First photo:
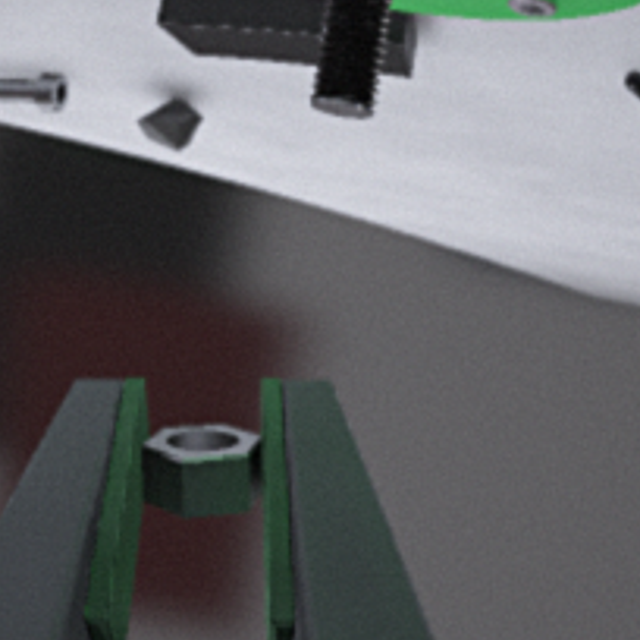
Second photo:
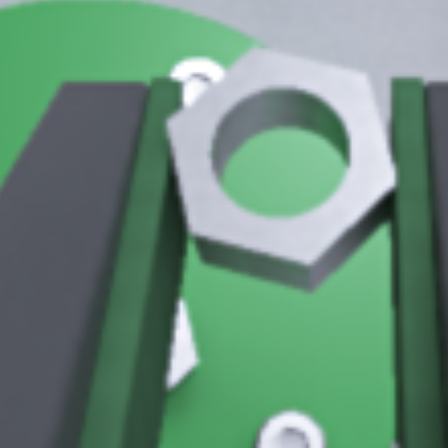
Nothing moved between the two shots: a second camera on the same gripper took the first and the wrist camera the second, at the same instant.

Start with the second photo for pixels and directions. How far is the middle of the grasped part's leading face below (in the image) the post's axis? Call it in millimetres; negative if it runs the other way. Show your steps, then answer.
Leading end at [286, 188], post at [134, 293]
Gap along the axis ≈ 30.0 mm
Pushed straight on, it lands at [235, 317]
Its miss has a component of 20.1 px toward the bottom of the picture
Scale that way ≈ 14.22 px/mm
Offset = 20.1 / 14.22 = 1.4 mm
=> 1.4
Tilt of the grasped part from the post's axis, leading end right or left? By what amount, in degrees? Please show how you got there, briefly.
Leading end at [286, 188]
10 mm back along its center line: [275, 109]
If it were straight, that would be at [313, 117]
The difference has a component of 38.2 px left
At about 23.32 px/mm, that's 38.2 / 23.32 = 1.6 mm
Its tail end leans asin(1.6 / 10) = 9° that way, so its leading end points right
=> Right, 9°
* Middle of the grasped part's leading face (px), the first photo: [203, 440]
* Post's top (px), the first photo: [341, 111]
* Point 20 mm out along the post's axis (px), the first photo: [303, 338]
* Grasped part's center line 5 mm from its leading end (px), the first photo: [203, 494]
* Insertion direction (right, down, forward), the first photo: [0.17, -0.98, -0.14]
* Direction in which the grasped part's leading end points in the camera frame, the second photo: [-0.01, 0.44, 0.90]
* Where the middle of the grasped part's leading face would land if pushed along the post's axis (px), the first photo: [261, 92]
